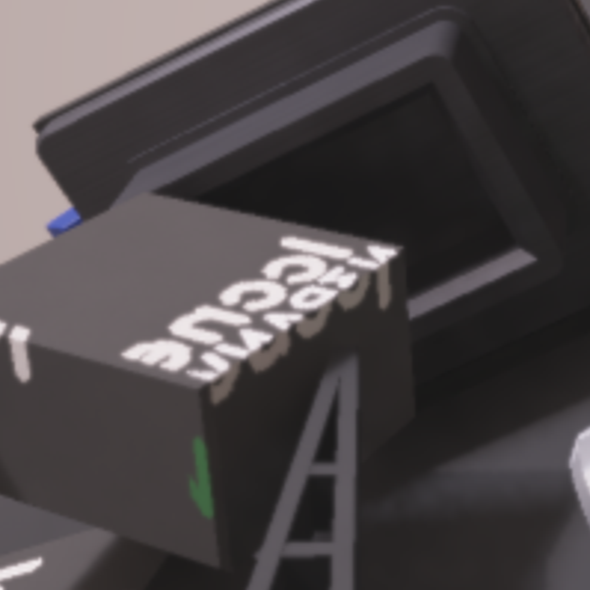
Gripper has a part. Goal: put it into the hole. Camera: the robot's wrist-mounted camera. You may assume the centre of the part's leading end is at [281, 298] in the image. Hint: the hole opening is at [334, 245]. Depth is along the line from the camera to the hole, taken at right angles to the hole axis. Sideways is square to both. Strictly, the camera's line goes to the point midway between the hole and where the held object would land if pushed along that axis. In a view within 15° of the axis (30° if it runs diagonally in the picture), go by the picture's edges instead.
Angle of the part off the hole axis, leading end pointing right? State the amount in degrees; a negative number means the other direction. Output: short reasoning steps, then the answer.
Leading end at [281, 298]
30 mm back along its center line: [131, 396]
If it were straight, that would be at [232, 408]
The difference has a component of 99.7 px left
At about 7.98 px/mm, that's 99.7 / 7.98 = 12.5 mm
Its back end leans asin(12.5 / 30) = 25° that way, so its leading end points right
Answer: 25
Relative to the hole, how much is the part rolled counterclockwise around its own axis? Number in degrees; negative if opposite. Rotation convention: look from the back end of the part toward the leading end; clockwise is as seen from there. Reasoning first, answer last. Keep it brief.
Across its leading end, its midline runs from [273, 222] to [288, 372]
Matched to the hole, that would run from [245, 223] to [316, 372]
So it's rolled about 26° clockwise
Answer: -26
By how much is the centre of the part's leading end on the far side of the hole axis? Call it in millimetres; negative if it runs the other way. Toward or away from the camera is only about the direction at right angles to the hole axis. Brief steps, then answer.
Leading end at [281, 298], hole at [334, 245]
Gap along the axis ≈ 11.9 mm
Pushed straight in, it lands at [297, 262]
Its miss has a component of 29.9 px away from the camera
Scale that way ≈ 5.87 px/mm
Offset = 29.9 / 5.87 = 5.1 mm
Answer: 5.1
